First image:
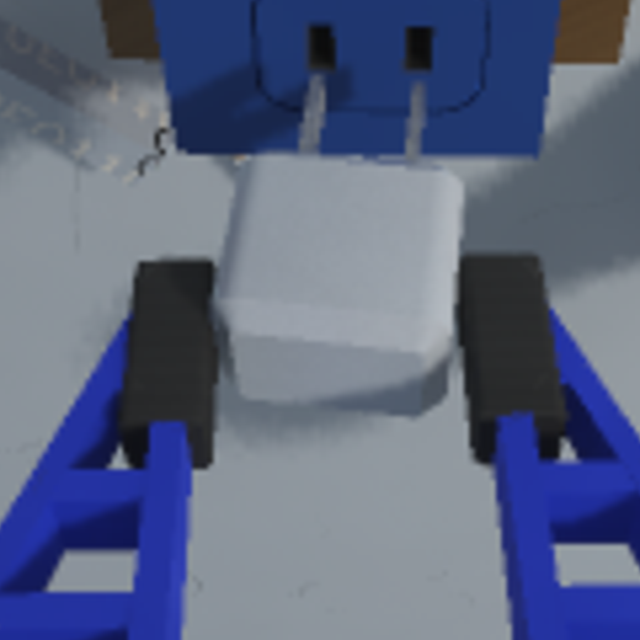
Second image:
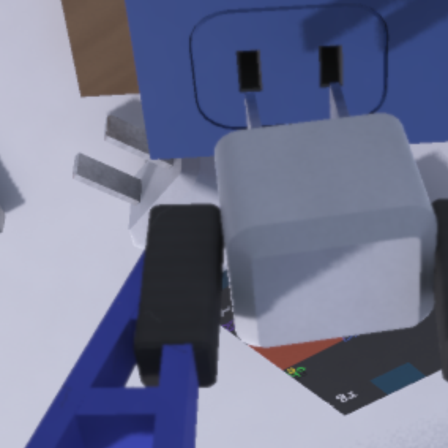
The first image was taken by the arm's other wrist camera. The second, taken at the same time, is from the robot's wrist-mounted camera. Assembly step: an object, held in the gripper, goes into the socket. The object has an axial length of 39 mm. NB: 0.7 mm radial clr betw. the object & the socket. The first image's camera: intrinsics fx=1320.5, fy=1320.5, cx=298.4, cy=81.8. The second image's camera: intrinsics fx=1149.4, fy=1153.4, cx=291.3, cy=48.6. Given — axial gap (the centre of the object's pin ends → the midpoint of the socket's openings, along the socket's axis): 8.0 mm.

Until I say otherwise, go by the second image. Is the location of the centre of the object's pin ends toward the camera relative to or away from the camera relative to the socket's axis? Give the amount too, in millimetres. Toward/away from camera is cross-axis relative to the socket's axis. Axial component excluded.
0.0 mm
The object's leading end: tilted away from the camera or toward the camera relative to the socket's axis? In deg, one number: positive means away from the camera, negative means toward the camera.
5.4
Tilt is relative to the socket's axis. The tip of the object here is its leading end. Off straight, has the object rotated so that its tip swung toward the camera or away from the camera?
Away from the camera
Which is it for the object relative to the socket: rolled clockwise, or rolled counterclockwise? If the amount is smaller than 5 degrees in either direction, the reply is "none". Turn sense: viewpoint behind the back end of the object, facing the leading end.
none
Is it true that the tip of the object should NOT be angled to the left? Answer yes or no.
yes
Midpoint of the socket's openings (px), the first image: x=369, y=48
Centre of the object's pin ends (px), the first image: x=368, y=93
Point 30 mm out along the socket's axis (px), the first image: x=365, y=231
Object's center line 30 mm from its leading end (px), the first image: x=338, y=301
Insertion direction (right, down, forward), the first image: [0.05, -0.71, 0.70]
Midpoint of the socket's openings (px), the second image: x=290, y=69
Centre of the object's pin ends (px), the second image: x=292, y=103
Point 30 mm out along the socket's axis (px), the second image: x=300, y=213
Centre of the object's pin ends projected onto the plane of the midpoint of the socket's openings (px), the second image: x=290, y=69
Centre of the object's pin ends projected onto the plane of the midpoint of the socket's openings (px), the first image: x=369, y=48
